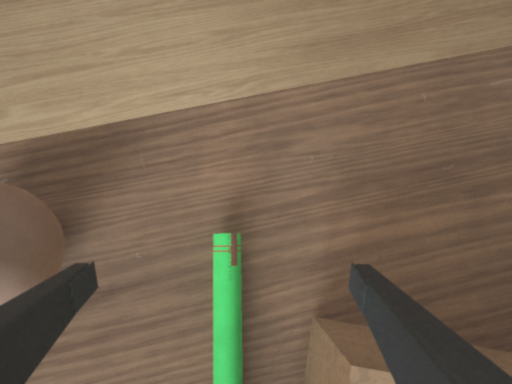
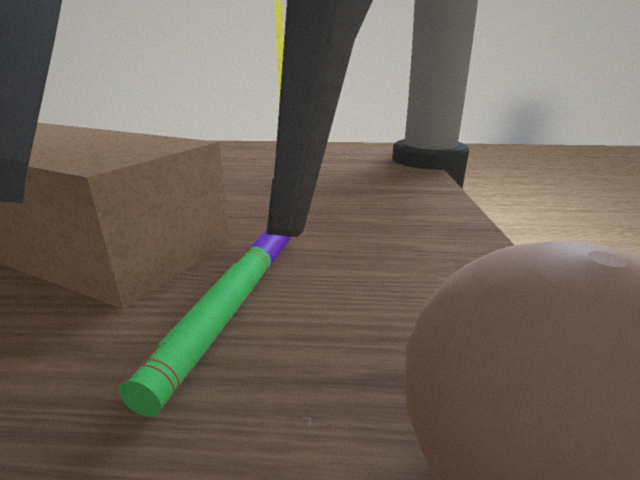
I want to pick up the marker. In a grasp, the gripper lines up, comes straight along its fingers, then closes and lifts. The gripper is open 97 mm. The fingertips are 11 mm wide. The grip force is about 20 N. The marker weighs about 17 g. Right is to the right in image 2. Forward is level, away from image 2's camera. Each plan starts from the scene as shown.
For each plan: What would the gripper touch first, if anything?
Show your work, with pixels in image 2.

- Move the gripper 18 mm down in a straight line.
Path of the gripper's tip: (126, 216) to (138, 267)
Height above the table: 67 mm to 49 mm
Nothing is in the way.
Answer: Nothing

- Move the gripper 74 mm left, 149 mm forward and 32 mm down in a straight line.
Path of the gripper's tip: (126, 216) to (132, 178)
Height above the table: 67 mm to 35 mm
After 36 mm, a finger hits the box at (47, 170).
Answer: The box

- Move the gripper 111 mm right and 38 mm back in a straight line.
Path of the gripper's tip: (126, 216) to (562, 284)
Height above the table: 67 mm to 67 mm
After 49 mm, a finger hits the ball at (484, 264).
Answer: The ball
